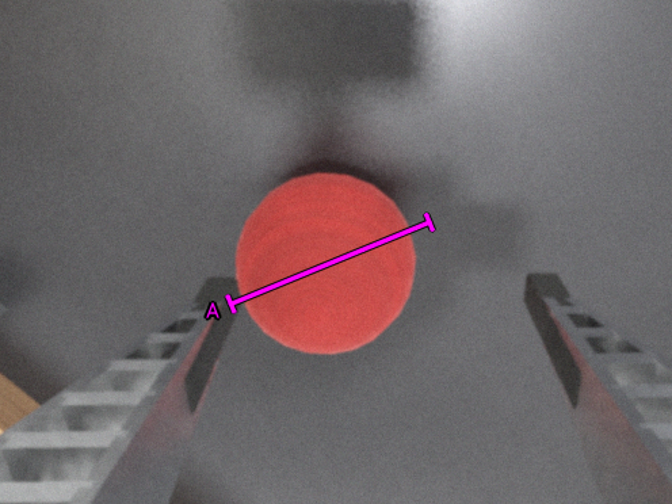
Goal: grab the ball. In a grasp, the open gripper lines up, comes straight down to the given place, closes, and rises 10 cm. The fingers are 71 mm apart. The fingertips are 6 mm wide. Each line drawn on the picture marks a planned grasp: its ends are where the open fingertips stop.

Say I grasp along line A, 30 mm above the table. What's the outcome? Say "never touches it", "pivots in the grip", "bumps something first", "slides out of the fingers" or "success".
success
